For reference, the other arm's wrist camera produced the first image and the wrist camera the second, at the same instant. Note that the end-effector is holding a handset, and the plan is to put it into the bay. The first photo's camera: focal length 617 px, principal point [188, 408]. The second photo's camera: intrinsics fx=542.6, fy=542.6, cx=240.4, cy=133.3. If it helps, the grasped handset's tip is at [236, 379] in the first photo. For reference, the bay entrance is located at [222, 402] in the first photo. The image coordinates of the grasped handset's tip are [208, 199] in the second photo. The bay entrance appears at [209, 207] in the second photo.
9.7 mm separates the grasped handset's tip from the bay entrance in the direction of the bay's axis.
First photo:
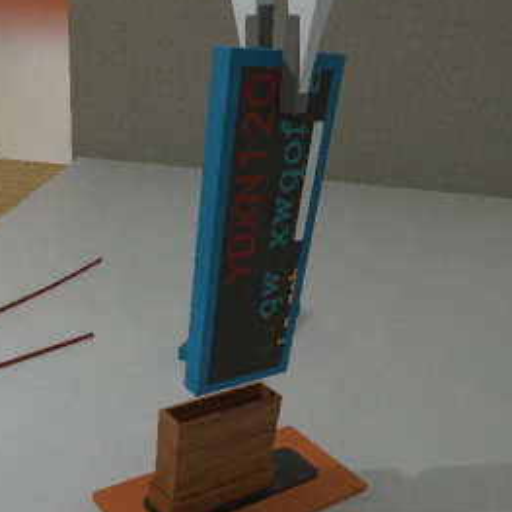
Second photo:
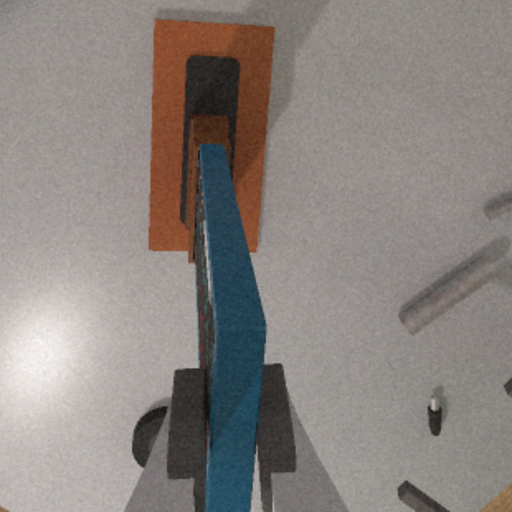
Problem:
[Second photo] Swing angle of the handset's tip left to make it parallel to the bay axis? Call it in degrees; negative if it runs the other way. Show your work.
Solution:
Tip at [208, 199]
50 mm back along its center line: [214, 251]
If it were straight, that would be at [213, 251]
The difference has a component of 1.0 px right
At about 2.76 px/mm, that's 1.0 / 2.76 = 0.4 mm
Its rear end leans asin(0.4 / 50) = 0° that way
Answer: 0
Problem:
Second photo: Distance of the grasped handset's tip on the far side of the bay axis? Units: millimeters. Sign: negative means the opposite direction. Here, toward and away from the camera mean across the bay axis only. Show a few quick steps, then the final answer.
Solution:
The second photo: tip at [208, 199], bay at [209, 207]
The first photo: tip at [236, 379], bay at [222, 402]
Let g be the gap along the axis, d the offset away from the second photo's camera, and s the offset to the right in the second photo
s ≈ 0.0 mm
In the second photo it looks -3.4 mm out along the axis: 0.39 g + 0.92 d = -3.4
In the first photo it looks 11.3 mm out along the axis: 0.85 g - 0.38 d - 0.35 s = 11.3
Solving: g = 9.8 mm, d = -7.8 mm
Answer: -7.8
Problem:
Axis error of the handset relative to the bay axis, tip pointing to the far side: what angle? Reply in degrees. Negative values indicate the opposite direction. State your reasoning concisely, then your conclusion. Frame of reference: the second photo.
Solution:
Tip at [208, 199]
50 mm back along its center line: [214, 251]
If it were straight, that would be at [213, 251]
The difference has a component of 0.1 px to the far side
At about 2.5 px/mm, that's 0.1 / 2.5 = 0.0 mm
Its rear end leans asin(0.0 / 50) = 0° that way
Answer: 0
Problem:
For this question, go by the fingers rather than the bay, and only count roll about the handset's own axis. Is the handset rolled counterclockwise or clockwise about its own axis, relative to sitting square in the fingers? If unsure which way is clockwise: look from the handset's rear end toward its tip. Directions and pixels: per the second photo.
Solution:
clockwise
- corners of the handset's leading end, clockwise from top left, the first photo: [185, 387], [272, 364], [284, 372], [196, 397]
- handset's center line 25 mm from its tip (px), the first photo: [243, 331]
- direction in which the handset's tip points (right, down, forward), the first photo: [-0.08, 0.84, 0.54]
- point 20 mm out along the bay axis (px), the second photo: [210, 225]
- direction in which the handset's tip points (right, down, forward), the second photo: [-0.10, -0.26, 0.96]
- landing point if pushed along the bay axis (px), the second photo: [208, 191]
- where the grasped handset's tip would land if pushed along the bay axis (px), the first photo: [234, 397]
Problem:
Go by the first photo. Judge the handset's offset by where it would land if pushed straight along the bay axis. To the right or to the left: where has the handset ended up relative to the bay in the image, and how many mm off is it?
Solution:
To the right, 5.2 mm
